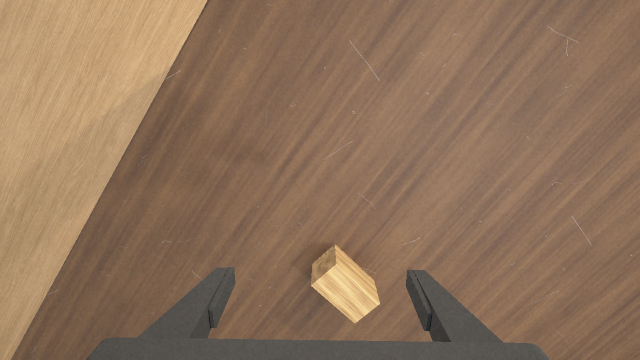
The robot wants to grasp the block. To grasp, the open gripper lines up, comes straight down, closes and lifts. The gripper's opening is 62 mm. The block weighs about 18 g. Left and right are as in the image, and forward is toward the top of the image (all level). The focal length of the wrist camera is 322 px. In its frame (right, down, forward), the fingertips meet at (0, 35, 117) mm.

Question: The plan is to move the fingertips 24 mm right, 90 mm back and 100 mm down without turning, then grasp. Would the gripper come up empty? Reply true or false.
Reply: true

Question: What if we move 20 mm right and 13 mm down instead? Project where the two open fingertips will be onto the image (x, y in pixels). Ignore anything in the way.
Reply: (293, 257) and (448, 259)

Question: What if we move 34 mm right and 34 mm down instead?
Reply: (326, 233) and (460, 234)

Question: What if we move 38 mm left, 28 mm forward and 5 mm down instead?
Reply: (124, 195) and (299, 197)
